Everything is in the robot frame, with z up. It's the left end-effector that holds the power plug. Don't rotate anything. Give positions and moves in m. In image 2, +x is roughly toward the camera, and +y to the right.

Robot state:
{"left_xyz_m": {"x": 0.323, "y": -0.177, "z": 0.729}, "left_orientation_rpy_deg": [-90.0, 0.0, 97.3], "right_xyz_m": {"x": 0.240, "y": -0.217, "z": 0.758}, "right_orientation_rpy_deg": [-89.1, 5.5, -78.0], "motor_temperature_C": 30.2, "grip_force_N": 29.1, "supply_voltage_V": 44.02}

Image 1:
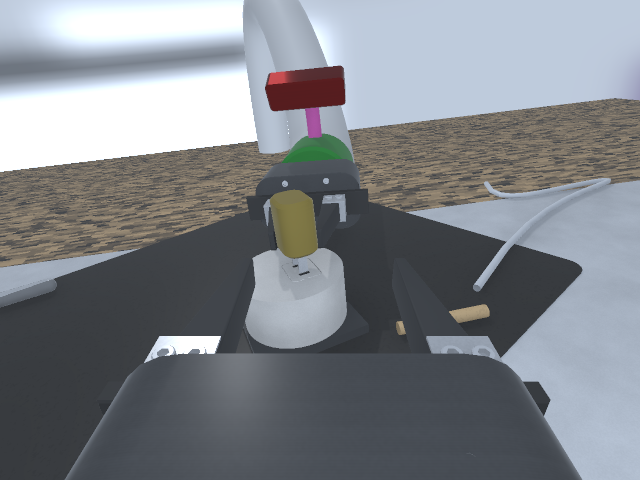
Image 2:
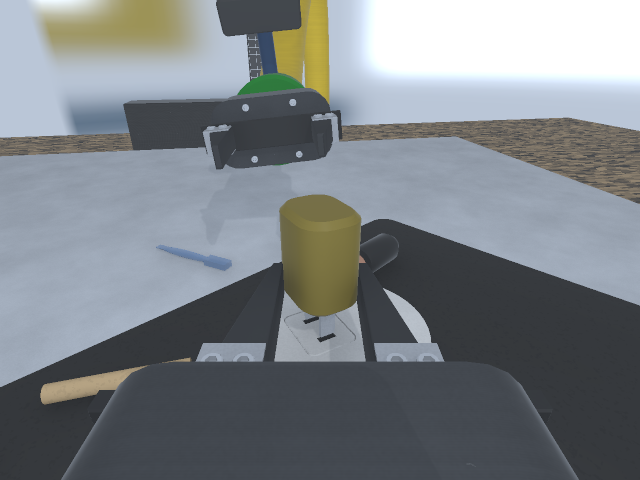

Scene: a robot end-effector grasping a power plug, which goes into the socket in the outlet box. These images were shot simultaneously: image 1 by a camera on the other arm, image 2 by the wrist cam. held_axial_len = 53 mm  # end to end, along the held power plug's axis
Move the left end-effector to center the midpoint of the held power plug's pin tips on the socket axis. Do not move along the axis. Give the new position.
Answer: {"x": 0.323, "y": -0.177, "z": 0.729}
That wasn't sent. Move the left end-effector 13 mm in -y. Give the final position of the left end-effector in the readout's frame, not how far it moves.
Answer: {"x": 0.323, "y": -0.190, "z": 0.729}
